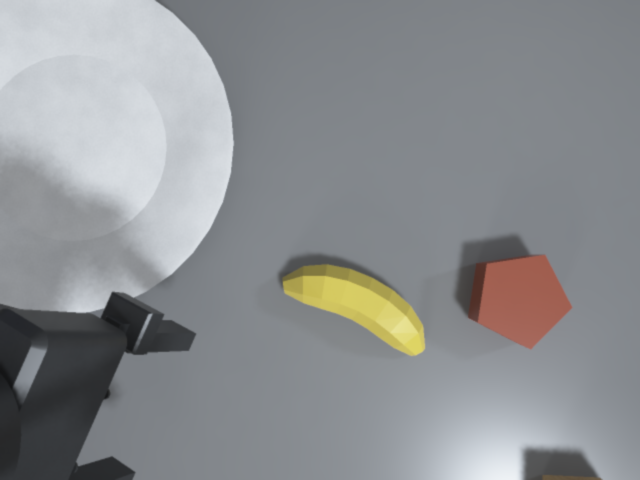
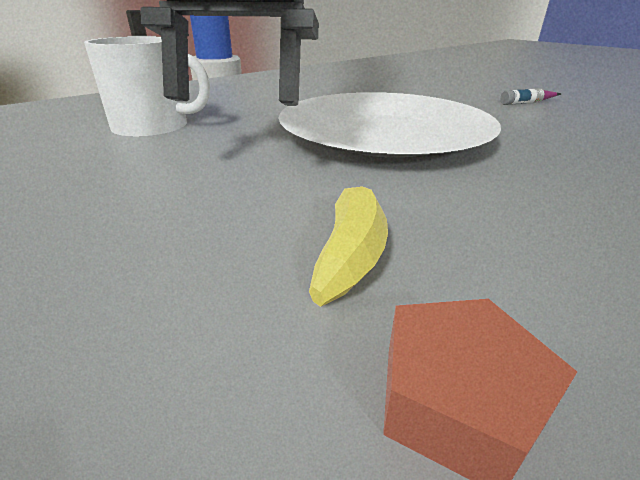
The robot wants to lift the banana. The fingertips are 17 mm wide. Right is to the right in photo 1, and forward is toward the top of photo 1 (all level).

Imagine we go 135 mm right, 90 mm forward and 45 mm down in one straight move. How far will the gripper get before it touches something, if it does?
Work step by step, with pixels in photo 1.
Path of the gripper's tip: [151, 403] to [392, 237]
Height above the table: 54 mm to 9 mm
After 143 mm, a finger hits the banana at [325, 306].
Answer: About 143 mm
